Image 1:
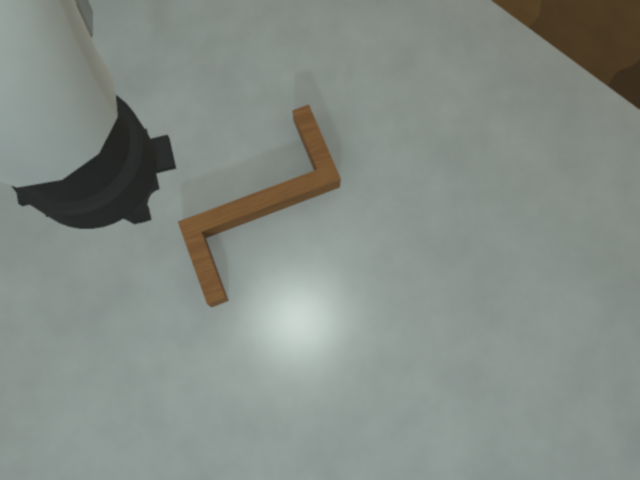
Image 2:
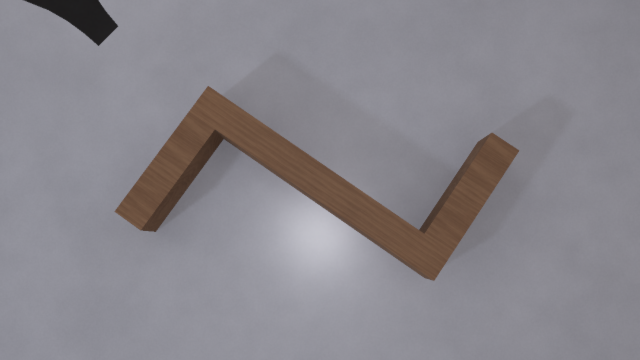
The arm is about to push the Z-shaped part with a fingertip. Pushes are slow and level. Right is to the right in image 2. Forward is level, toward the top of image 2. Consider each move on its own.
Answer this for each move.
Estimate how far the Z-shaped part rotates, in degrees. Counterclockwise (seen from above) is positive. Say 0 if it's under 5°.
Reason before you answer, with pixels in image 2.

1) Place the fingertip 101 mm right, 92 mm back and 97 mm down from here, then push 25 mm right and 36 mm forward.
Center of mass: (318, 183)
Path: (375, 287) to (425, 214)
Looking along the push, its line passes 52 mm right of the center of mass.
Pushing on the right turns it counterclockwise.
Answer: 18

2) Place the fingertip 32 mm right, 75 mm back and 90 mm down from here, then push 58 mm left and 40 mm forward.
Center of mass: (318, 183)
Path: (233, 252) to (118, 170)
Looking along the push, its line passes 51 mm left of the center of mass.
Pushing on the left turns it clockwise.
Answer: -11

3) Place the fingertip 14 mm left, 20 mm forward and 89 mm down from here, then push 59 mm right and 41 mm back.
Center of mass: (318, 183)
Path: (146, 62) to (263, 142)
Looking along the push, its line passes 1 mm left of the center of mass.
That leaves almost no lever to turn it.
Answer: 0

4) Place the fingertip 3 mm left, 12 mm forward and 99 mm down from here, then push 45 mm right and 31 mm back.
Center of mass: (318, 183)
Path: (174, 84) to (259, 143)
Looking along the push, its line passes 1 mm left of the center of mass.
That leaves almost no lever to turn it.
Answer: 0

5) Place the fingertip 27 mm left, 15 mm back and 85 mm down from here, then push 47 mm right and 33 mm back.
Center of mass: (318, 183)
Path: (114, 129) to (209, 196)
Looking along the push, its line passes 36 mm right of the center of mass.
Pushing on the right turns it counterclockwise.
Answer: 9
